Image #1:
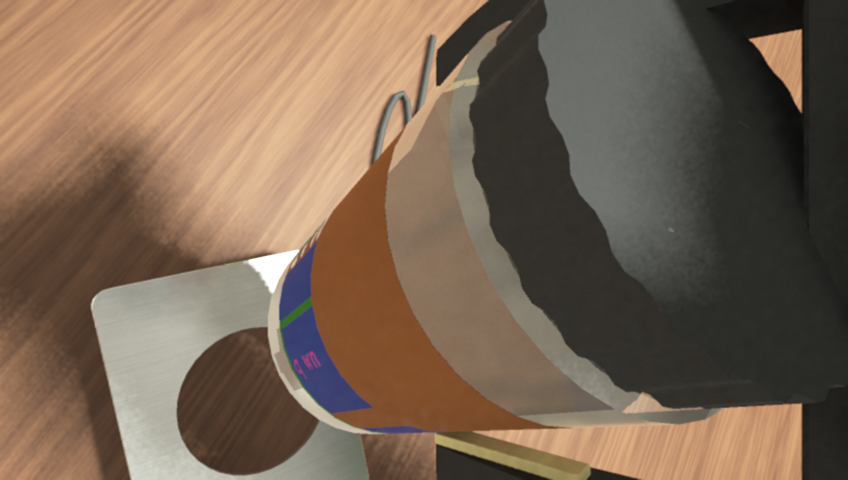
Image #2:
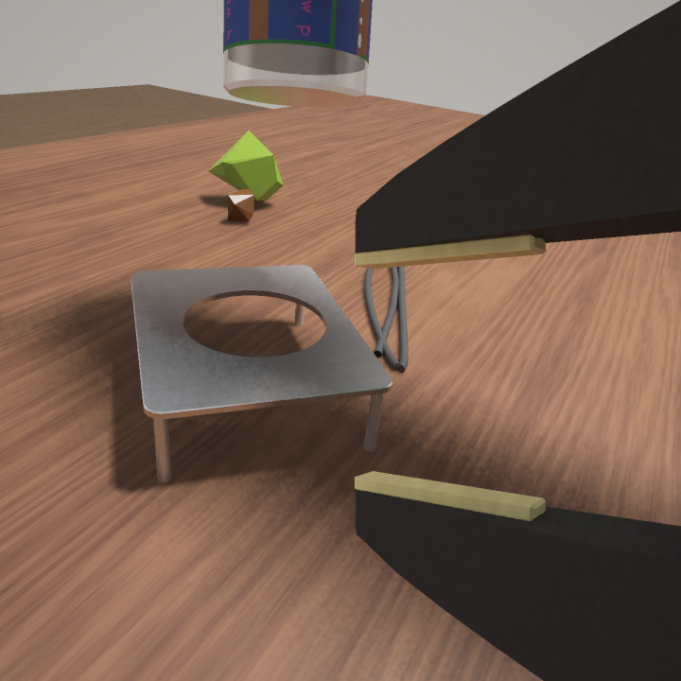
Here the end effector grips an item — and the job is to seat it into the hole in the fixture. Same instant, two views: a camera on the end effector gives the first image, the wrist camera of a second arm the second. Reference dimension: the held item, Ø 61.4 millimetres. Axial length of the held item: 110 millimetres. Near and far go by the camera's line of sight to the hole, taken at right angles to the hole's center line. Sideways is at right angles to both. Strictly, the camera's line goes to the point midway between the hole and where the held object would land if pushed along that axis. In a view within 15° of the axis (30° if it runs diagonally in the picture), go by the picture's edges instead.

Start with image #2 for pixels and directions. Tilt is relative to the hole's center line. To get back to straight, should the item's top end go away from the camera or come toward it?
Toward
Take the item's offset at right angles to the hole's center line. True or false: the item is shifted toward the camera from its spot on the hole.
False
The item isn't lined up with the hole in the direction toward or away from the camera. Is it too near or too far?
Too far
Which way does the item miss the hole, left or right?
right
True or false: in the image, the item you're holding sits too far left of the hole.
False
